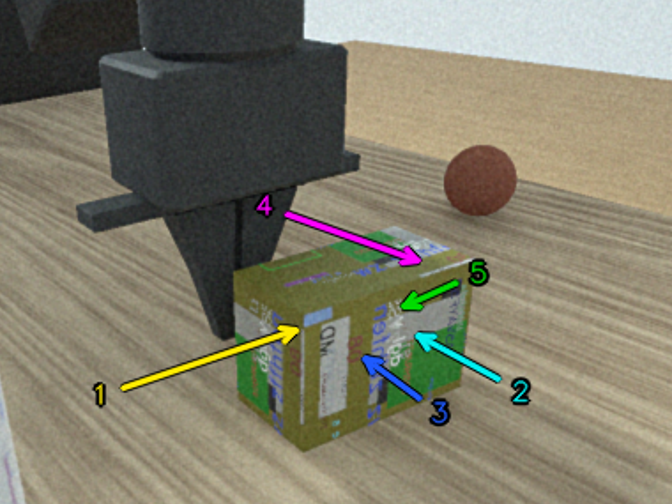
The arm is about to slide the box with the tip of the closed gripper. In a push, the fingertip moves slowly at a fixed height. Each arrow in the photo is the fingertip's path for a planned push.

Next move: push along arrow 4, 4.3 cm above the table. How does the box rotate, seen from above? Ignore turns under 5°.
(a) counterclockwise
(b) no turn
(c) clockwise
c
